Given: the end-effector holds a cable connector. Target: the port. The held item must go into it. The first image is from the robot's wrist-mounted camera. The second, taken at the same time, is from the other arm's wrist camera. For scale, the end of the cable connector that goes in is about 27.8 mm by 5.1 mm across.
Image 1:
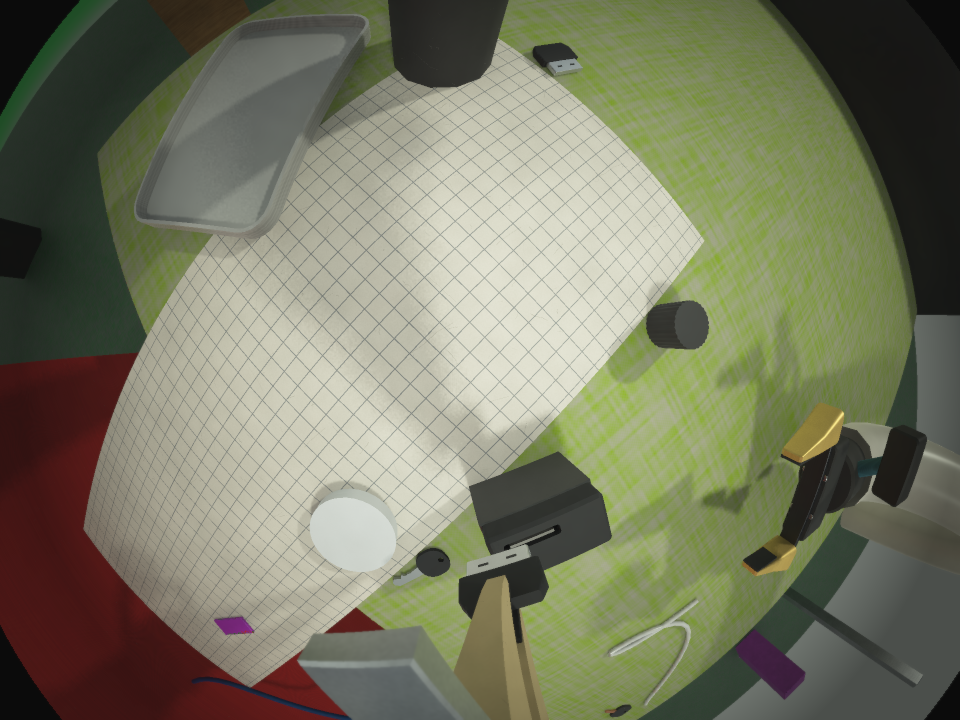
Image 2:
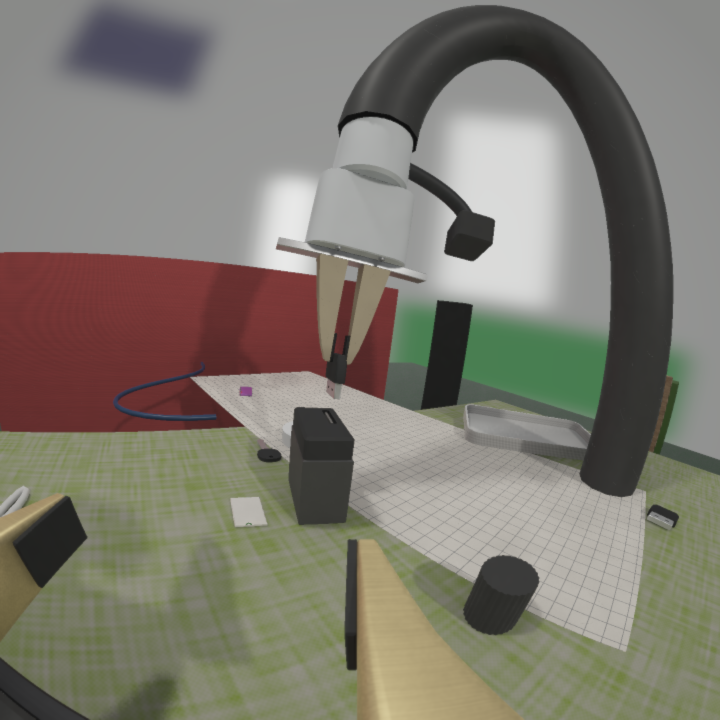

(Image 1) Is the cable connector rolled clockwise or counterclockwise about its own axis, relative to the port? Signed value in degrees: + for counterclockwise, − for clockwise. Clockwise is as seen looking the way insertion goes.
0
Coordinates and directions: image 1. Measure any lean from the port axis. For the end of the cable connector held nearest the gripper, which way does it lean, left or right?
left
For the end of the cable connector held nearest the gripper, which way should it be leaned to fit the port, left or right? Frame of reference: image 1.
right
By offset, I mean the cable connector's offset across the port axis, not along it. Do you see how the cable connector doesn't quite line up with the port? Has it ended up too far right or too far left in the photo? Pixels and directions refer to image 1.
It's ended up too far left.
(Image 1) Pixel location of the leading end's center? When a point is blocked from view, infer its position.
(498, 557)
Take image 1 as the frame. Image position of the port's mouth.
(532, 539)
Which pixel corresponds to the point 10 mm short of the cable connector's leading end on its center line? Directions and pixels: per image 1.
(500, 571)
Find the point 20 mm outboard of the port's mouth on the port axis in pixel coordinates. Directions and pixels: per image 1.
(545, 563)
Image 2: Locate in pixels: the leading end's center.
(332, 395)
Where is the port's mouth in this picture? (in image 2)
(329, 416)
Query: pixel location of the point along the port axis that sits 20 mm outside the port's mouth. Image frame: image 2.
(332, 389)
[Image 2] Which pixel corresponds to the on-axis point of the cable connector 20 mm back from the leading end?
(335, 369)
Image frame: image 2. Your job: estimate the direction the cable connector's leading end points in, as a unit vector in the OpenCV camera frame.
[-0.12, 0.99, 0.06]
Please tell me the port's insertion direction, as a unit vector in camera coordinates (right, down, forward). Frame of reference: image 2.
[-0.12, 0.98, 0.16]
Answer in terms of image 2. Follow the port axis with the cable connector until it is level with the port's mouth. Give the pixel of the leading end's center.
(331, 408)
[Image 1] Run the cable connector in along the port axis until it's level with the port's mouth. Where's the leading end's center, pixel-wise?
(493, 544)
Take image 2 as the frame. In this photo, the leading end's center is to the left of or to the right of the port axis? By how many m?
0.0010 m right
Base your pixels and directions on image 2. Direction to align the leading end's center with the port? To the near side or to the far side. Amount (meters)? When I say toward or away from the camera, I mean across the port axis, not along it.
0.0184 m to the near side
